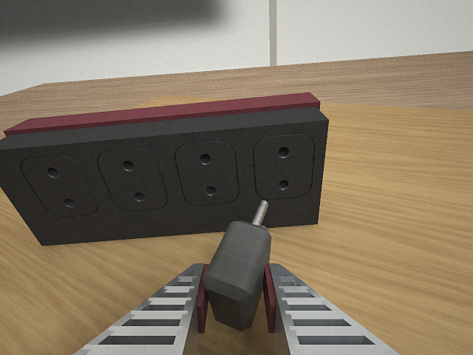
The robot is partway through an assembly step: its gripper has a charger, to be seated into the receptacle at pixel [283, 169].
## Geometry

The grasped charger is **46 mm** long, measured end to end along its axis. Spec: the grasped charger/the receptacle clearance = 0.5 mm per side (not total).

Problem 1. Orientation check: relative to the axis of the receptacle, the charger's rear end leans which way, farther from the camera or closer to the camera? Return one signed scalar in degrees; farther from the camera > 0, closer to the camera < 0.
6
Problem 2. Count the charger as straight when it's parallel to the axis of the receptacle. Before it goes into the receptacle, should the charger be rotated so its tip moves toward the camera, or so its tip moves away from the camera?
It should be rotated so its tip moves away from the camera.
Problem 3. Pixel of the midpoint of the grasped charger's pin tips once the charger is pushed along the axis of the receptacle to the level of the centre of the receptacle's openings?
[260, 195]
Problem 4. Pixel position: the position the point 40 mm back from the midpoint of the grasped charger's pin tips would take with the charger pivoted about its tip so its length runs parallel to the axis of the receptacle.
[276, 291]
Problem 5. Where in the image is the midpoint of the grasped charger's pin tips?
[263, 215]
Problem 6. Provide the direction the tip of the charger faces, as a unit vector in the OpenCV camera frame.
[0.37, -0.65, 0.67]
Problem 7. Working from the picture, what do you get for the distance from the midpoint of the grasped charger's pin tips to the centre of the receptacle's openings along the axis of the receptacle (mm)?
17.0 mm
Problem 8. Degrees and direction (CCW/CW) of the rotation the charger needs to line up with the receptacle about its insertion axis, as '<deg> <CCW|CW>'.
5 CCW
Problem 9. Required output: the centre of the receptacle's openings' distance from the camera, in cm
13.0 cm
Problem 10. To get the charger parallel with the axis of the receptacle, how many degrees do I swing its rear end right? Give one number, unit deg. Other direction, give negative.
25
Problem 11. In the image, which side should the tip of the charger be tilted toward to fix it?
Left
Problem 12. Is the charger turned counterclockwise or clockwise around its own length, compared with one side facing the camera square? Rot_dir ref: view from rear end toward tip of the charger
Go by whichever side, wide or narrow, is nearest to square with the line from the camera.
counterclockwise
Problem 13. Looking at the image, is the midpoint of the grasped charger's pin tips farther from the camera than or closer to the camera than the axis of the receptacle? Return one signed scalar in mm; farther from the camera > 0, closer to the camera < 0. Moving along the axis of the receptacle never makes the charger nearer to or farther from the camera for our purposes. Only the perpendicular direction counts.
12.2
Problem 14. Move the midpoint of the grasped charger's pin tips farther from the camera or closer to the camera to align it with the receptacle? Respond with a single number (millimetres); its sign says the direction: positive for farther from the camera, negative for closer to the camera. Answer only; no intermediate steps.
-12.2
